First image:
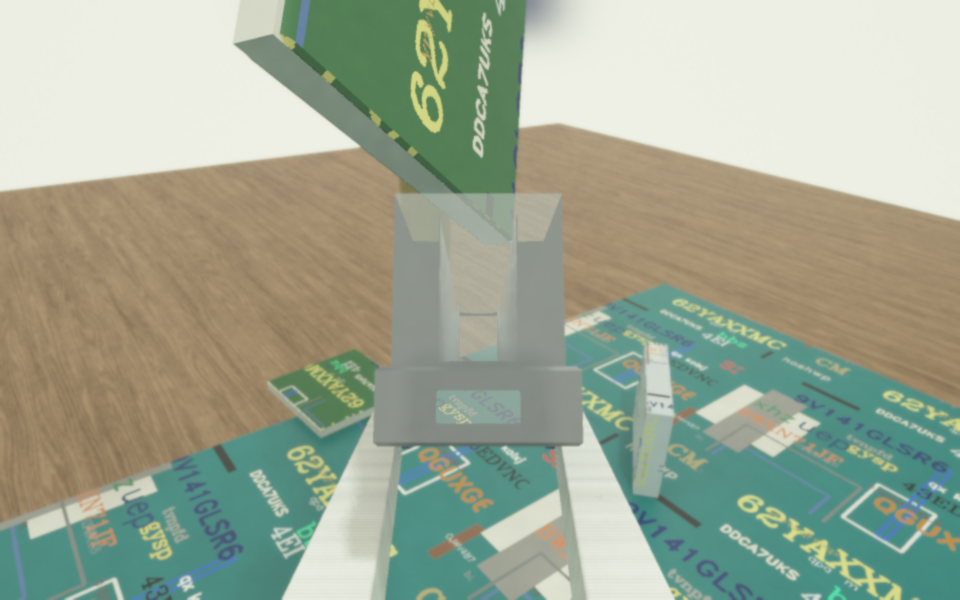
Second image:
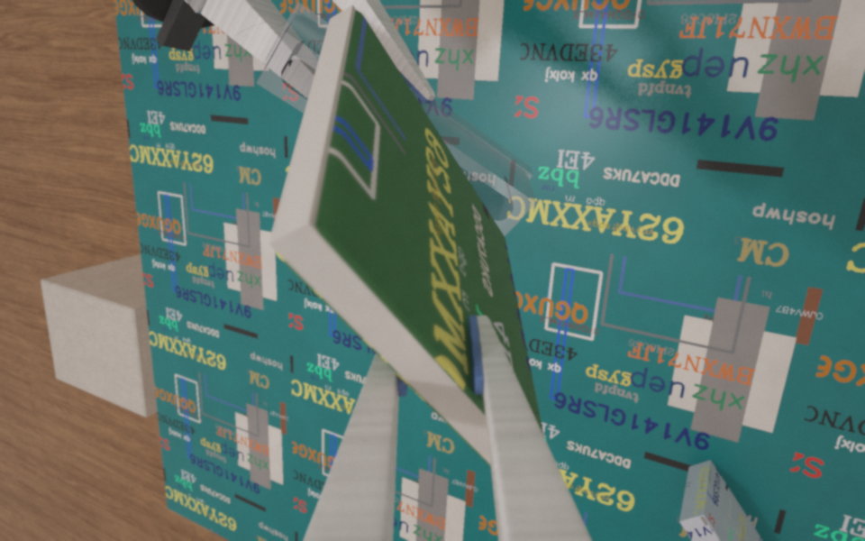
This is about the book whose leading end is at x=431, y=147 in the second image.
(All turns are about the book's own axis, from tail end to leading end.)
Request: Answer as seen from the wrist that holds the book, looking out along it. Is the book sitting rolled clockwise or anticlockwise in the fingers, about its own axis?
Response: anticlockwise

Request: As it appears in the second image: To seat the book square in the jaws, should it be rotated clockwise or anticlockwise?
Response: clockwise
